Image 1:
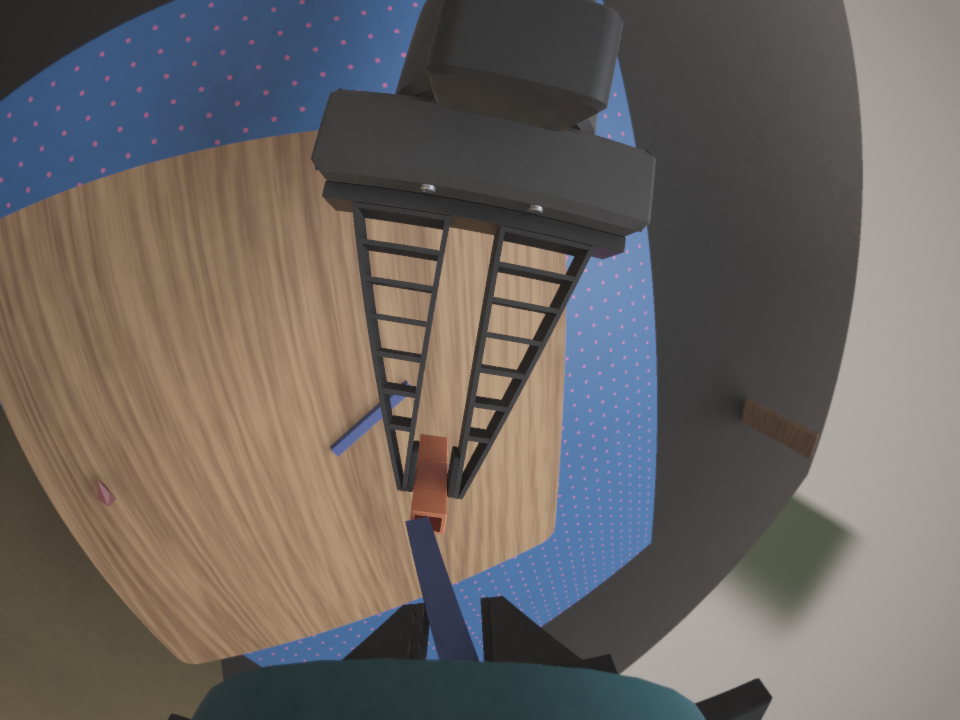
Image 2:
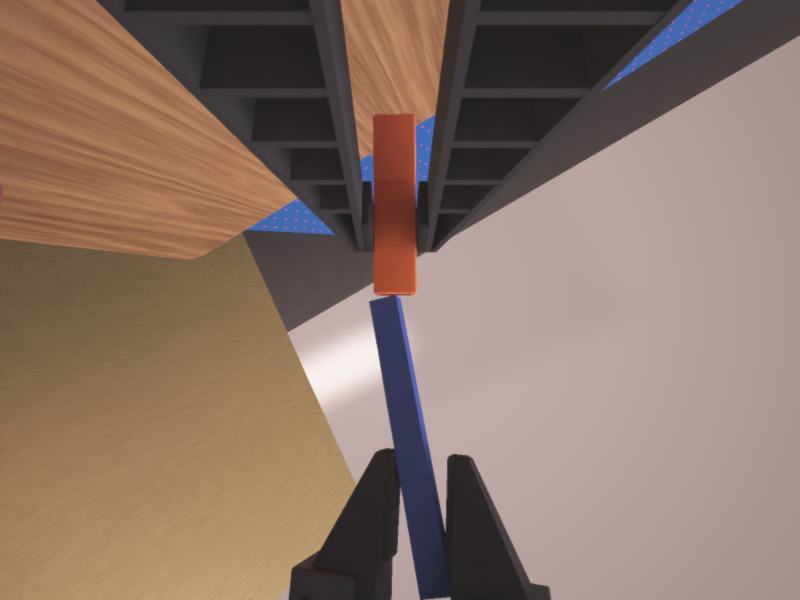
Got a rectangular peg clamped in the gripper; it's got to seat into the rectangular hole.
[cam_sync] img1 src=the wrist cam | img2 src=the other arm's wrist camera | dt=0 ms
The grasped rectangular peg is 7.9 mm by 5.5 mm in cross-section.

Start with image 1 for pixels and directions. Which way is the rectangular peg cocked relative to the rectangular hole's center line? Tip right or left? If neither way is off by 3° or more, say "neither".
Left
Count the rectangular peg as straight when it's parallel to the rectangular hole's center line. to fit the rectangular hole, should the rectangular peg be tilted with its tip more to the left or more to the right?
right
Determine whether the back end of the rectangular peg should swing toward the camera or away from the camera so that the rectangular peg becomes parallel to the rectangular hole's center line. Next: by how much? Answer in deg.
Away, 12°
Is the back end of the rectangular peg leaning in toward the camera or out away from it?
toward
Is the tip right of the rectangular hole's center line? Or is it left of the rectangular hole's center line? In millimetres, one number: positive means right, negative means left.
-3.0
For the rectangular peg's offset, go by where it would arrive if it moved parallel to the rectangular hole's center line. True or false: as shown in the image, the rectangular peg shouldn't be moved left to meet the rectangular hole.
True
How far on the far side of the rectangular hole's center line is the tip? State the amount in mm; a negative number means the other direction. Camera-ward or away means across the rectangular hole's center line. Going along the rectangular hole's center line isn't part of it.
0.0
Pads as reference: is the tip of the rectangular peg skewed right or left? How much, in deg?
Left, 13°
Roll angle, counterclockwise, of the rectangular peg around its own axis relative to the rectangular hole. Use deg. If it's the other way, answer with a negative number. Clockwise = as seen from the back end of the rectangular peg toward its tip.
14
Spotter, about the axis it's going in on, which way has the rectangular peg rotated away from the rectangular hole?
Counterclockwise
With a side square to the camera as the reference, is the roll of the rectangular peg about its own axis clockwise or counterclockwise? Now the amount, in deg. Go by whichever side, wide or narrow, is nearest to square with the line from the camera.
Clockwise, 3°
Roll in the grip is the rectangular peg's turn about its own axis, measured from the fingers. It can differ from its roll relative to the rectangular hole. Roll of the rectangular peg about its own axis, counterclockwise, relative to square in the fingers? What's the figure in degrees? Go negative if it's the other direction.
-2
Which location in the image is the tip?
(418, 525)
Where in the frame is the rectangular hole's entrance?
(427, 523)
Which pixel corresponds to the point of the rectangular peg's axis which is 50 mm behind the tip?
(449, 632)
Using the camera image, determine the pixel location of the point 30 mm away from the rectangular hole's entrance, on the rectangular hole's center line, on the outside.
(423, 593)
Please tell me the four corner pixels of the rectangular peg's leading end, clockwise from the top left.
(405, 521), (428, 516), (431, 530), (407, 534)
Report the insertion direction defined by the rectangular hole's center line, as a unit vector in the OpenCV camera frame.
[-0.06, -0.35, 0.94]
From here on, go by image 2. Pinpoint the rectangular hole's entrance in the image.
(395, 294)
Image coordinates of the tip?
(385, 299)
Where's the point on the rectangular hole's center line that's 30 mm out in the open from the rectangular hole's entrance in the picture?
(396, 400)
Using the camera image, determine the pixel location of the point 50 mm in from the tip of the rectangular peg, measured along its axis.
(418, 484)
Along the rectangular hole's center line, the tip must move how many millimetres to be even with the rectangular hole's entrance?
1.5 mm
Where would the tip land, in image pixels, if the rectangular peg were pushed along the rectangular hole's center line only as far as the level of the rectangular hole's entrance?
(385, 294)
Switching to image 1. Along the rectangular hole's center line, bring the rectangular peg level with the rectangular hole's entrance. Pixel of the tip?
(418, 522)
